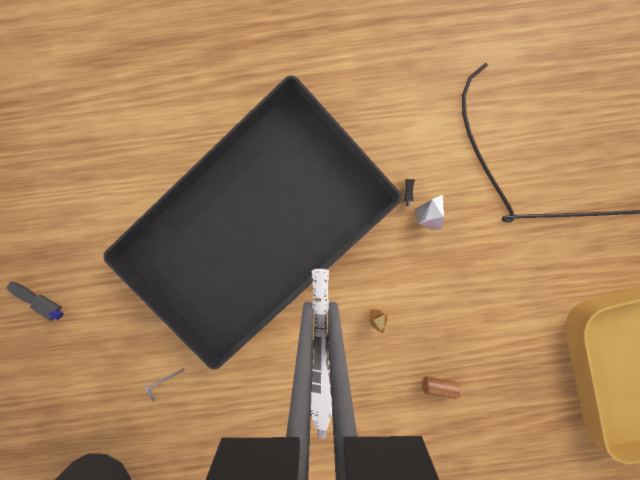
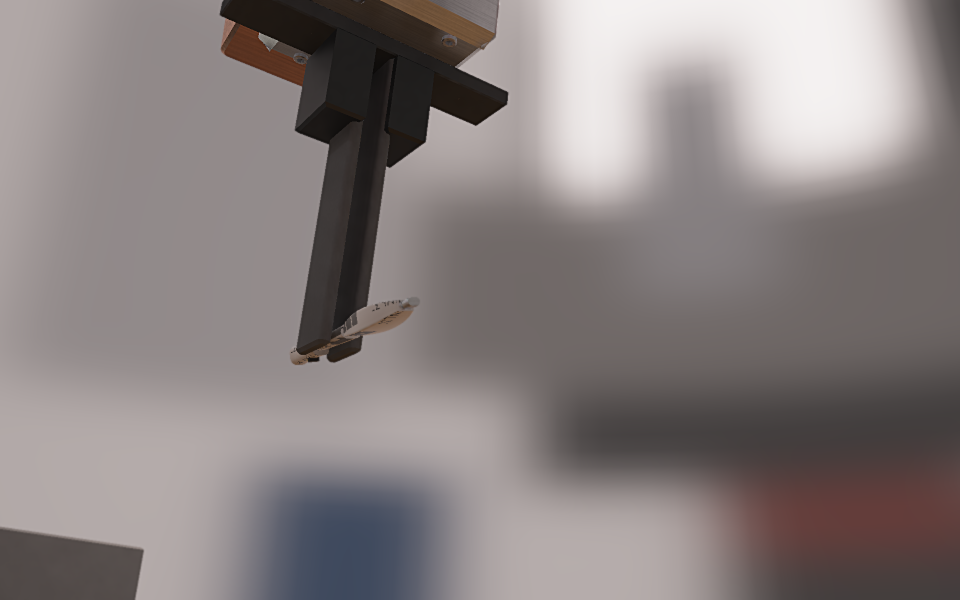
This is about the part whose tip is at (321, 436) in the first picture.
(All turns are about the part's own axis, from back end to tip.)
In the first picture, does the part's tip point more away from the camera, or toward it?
Away

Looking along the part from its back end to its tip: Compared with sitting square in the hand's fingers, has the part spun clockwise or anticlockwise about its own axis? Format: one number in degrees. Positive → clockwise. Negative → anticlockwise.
+17.0
